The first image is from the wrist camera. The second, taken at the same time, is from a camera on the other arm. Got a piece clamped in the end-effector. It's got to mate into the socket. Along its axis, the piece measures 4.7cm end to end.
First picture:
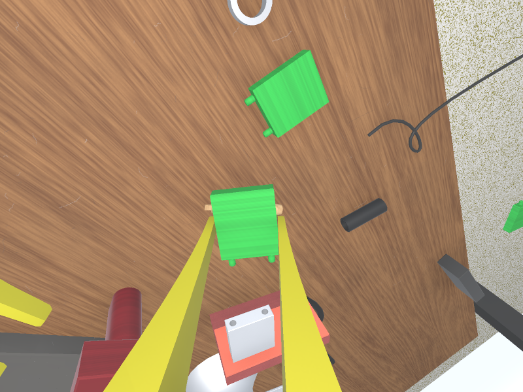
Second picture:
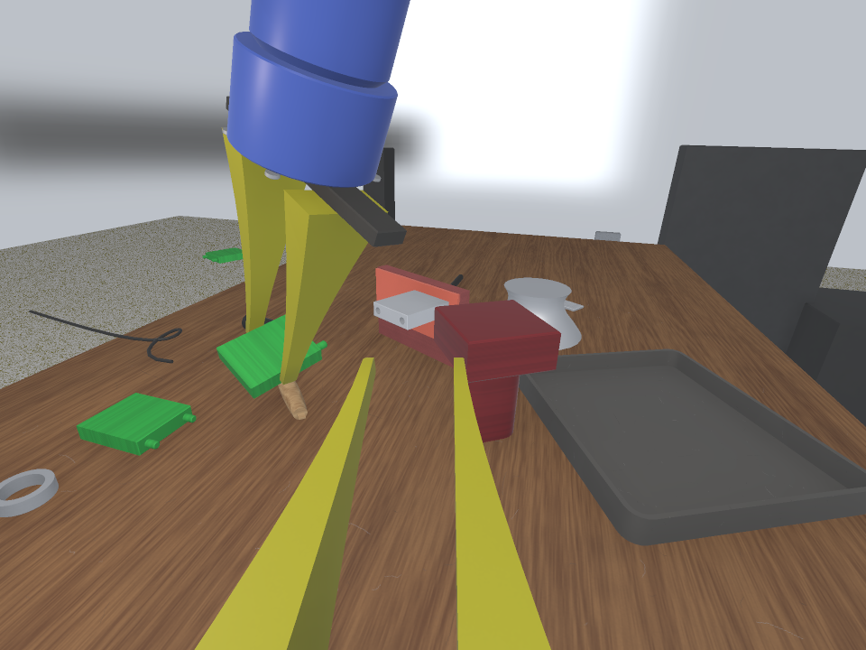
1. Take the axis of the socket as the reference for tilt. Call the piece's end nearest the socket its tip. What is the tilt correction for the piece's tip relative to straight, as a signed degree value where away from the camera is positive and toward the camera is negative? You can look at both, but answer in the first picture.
+11°
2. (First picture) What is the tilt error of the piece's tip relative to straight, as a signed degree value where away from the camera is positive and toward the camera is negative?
-11°
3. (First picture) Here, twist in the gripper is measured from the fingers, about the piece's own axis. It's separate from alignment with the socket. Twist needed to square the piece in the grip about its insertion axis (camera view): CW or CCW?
CW
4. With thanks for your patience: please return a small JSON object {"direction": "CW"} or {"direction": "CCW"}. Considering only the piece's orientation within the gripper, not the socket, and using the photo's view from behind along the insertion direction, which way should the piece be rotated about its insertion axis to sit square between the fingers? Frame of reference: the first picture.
{"direction": "CW"}
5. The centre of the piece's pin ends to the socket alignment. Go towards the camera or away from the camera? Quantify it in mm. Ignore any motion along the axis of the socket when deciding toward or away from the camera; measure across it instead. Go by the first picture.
away, 2 mm
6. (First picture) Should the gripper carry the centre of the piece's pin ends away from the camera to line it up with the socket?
yes
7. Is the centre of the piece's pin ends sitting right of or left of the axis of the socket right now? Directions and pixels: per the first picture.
right
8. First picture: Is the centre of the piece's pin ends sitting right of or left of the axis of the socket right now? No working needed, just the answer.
right
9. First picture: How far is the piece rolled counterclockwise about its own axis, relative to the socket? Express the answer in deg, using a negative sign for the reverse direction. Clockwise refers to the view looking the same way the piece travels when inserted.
-19
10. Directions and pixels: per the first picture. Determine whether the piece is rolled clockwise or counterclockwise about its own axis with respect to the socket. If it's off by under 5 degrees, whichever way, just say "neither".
clockwise
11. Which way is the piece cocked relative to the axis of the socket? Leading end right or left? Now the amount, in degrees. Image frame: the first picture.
right, 3 degrees
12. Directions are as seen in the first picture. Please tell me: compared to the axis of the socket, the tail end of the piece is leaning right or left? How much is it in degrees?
left, 3 degrees
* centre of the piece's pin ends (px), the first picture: (252, 263)
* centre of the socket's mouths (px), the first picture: (249, 317)
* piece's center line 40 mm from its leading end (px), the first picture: (243, 200)
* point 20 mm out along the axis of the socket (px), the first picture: (247, 298)
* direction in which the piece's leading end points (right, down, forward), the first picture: [0.11, 0.94, 0.33]
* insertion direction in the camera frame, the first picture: [0.05, 0.86, 0.51]
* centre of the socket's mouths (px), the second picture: (389, 315)
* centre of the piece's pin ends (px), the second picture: (313, 331)
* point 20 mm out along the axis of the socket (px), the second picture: (364, 323)
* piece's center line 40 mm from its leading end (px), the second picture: (247, 366)
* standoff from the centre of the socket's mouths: 53 mm
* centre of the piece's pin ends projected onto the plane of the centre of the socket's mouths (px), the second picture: (385, 309)
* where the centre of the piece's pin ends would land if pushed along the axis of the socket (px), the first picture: (256, 318)
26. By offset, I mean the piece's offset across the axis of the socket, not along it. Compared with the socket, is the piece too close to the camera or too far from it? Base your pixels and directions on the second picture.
Too far
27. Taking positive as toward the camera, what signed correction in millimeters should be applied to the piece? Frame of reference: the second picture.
+3 mm
